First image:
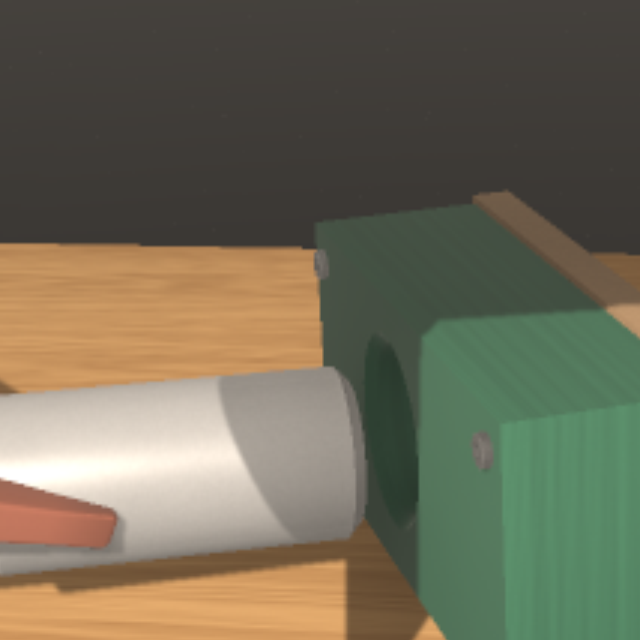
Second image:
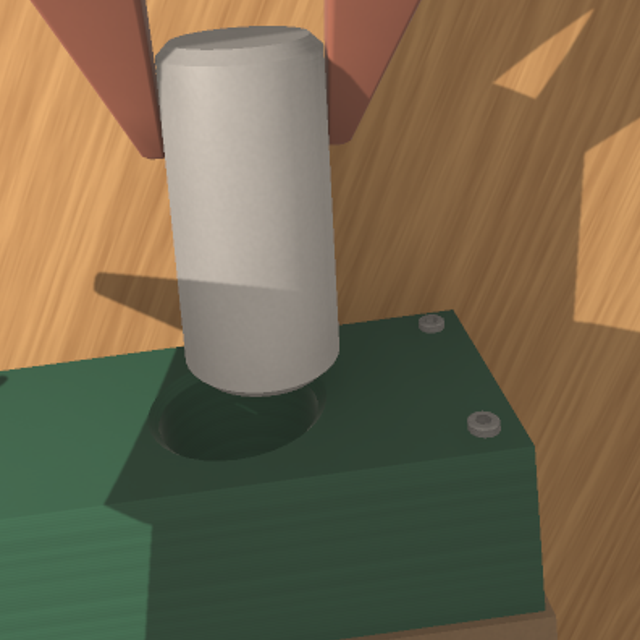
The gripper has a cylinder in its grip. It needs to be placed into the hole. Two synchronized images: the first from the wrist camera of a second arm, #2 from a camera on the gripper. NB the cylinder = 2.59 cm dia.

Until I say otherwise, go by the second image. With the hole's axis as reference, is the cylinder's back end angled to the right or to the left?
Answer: right

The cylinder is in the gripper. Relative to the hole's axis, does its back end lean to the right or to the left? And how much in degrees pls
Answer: right, 3°

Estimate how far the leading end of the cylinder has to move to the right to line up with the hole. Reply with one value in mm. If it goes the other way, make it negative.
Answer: -5.4

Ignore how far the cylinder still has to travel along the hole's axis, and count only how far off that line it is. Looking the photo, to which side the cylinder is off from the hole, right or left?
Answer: Right

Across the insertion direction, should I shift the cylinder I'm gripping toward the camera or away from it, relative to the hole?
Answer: I should shift it toward the camera.

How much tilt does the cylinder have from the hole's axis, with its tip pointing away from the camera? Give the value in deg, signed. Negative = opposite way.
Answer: +2

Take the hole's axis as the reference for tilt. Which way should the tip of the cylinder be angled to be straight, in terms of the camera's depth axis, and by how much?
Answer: Toward the camera, 2°
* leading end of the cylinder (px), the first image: [351, 451]
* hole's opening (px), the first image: [390, 431]
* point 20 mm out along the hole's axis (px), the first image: [258, 450]
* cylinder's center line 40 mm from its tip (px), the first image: [82, 477]
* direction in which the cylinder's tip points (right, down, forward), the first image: [0.97, -0.08, 0.24]
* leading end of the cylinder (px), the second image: [263, 358]
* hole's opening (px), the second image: [237, 403]
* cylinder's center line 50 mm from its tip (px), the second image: [240, 67]
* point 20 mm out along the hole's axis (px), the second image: [220, 291]
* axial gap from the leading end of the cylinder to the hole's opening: 4.9 mm
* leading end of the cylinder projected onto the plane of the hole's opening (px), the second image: [266, 384]
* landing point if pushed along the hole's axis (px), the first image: [382, 446]
